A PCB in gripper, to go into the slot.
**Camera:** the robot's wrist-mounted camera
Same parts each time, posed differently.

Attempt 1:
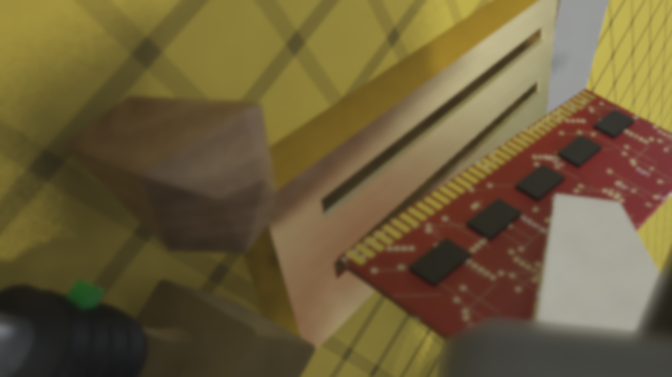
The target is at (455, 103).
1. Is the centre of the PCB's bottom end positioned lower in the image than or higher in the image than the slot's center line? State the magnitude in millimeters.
8.1 mm lower

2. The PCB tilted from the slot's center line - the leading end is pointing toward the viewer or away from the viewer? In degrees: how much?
2.3 degrees away

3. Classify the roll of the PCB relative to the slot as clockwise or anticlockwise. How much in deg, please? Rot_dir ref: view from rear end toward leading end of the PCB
2.4 degrees clockwise
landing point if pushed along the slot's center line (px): (435, 139)

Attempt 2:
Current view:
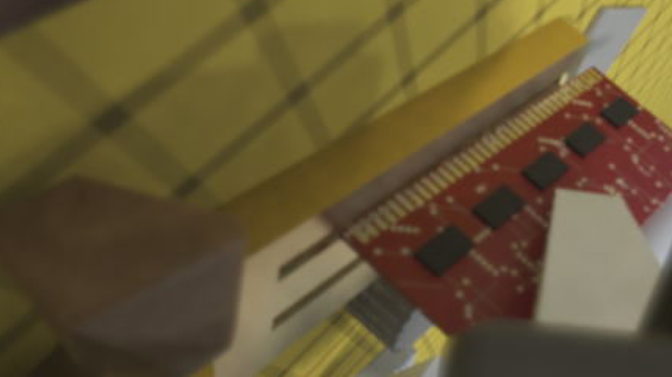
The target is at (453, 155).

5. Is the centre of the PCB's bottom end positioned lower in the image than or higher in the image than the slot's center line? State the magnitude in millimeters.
7.3 mm higher

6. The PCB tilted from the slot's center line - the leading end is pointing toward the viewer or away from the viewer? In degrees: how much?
0.5 degrees away

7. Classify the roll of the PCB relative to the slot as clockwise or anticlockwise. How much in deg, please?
0.0 degrees
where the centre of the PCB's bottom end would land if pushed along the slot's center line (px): (486, 131)

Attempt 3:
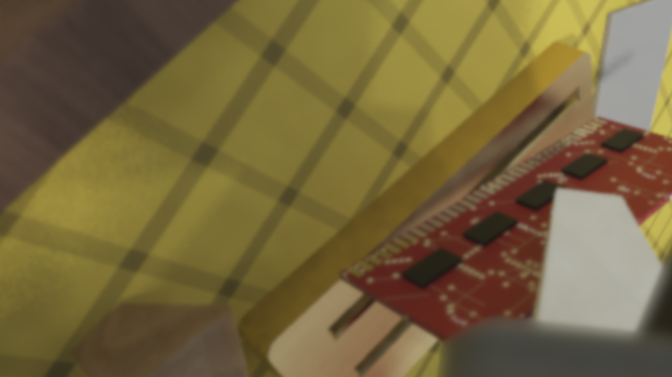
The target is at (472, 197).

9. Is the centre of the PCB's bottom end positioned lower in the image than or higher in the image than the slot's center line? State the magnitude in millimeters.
4.2 mm higher

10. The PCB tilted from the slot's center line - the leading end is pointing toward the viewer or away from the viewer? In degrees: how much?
7.9 degrees away

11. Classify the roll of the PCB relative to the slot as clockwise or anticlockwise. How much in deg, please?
14.3 degrees clockwise
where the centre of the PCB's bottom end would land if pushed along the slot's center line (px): (483, 180)

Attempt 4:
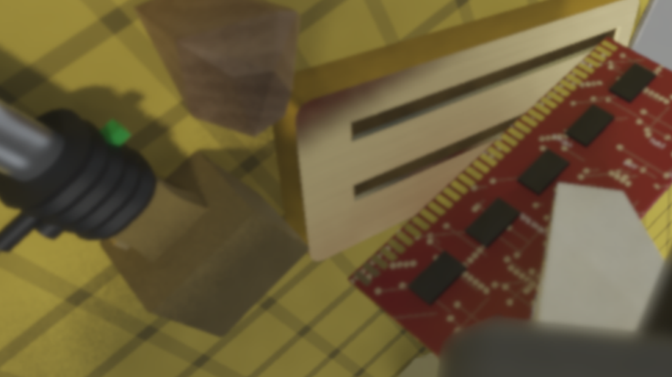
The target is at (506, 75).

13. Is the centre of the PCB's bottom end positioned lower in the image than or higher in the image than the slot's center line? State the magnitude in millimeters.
13.6 mm lower

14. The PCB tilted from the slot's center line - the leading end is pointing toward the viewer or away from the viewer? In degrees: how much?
3.9 degrees toward

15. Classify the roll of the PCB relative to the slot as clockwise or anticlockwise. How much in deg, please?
19.8 degrees anticlockwise
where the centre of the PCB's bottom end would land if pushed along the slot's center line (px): (446, 111)

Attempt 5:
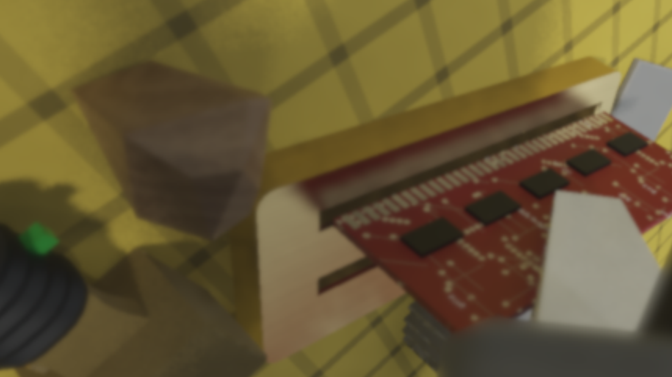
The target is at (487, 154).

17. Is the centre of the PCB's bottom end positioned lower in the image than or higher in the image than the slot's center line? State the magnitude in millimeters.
0.2 mm higher

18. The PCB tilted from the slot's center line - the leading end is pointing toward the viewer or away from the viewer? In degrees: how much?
0.5 degrees away

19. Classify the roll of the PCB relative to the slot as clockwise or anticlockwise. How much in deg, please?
0.0 degrees
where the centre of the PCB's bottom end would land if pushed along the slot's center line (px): (488, 153)
